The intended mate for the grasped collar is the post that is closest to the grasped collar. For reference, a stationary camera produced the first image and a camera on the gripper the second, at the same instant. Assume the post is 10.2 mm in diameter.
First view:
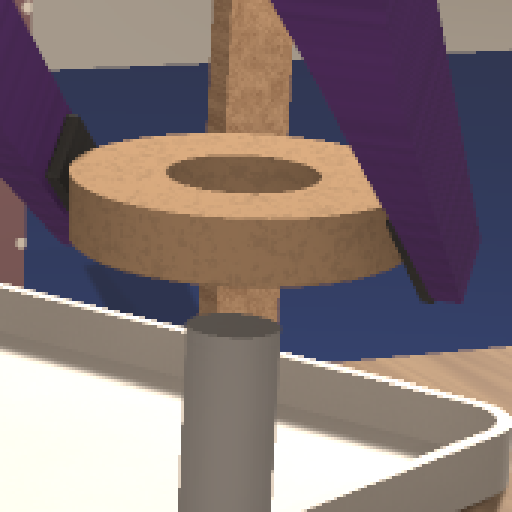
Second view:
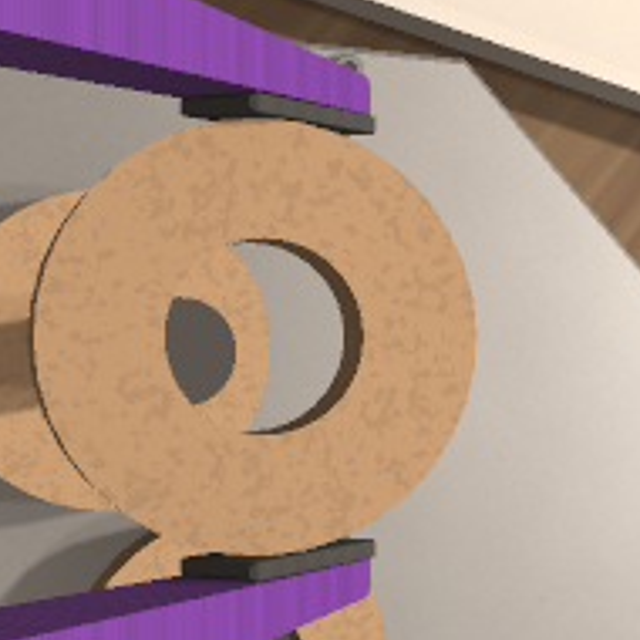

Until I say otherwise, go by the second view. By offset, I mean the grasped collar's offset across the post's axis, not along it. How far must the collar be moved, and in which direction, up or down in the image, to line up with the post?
1.4 mm down
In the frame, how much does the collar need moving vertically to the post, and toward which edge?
1.4 mm, toward the bottom edge
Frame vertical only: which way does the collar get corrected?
Toward the bottom
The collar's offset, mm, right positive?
4.6 mm
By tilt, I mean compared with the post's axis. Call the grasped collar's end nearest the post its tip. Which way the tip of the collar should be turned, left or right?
It should be turned to the left.
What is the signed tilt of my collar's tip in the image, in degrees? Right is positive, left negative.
2°
